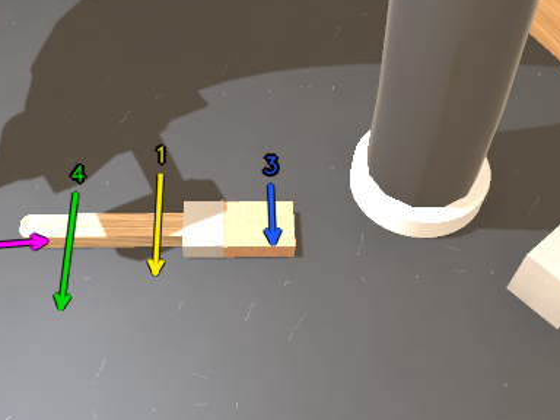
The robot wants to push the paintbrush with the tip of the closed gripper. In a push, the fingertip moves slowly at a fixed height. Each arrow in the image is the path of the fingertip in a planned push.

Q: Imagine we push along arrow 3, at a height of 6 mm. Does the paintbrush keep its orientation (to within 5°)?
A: No.
